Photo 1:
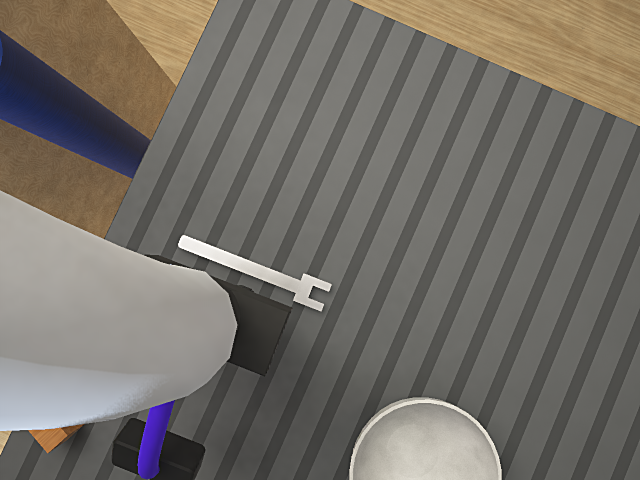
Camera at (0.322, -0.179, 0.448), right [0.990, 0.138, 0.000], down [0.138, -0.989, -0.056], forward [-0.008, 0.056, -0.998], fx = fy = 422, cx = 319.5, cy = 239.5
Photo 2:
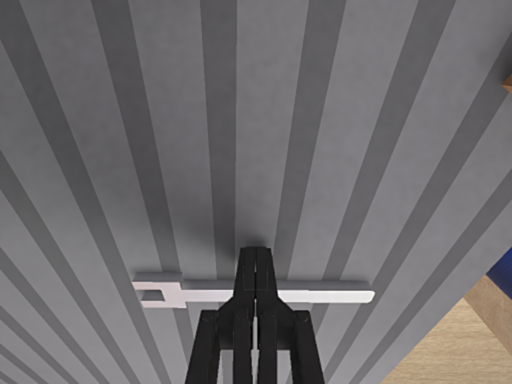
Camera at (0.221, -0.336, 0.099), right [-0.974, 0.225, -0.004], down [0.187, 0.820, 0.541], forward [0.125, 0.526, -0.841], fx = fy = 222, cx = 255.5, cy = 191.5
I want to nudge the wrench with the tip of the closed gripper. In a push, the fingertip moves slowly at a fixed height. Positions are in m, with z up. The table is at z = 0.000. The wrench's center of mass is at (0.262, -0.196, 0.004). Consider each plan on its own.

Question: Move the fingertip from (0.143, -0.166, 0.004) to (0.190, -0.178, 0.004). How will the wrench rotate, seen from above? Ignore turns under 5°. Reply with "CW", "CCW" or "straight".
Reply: straight

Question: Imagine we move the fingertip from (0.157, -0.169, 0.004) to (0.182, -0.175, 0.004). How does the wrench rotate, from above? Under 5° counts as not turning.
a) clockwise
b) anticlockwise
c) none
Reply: c
